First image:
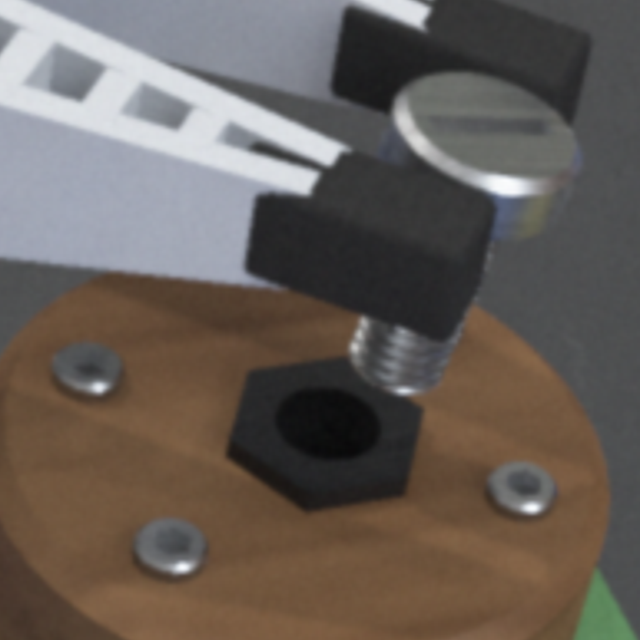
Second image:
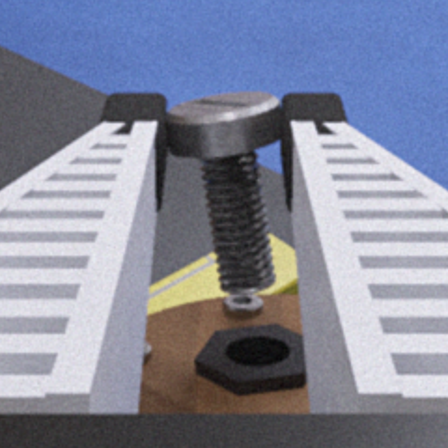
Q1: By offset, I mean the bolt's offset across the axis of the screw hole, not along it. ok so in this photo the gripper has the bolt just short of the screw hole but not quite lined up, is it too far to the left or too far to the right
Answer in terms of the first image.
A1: too far to the right
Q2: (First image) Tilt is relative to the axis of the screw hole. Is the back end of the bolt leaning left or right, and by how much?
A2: Right, 7°
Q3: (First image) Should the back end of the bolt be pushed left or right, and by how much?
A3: Left, 7°
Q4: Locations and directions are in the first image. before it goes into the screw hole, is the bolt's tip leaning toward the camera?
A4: yes
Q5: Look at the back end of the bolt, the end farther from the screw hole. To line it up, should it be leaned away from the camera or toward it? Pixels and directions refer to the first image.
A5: Toward it
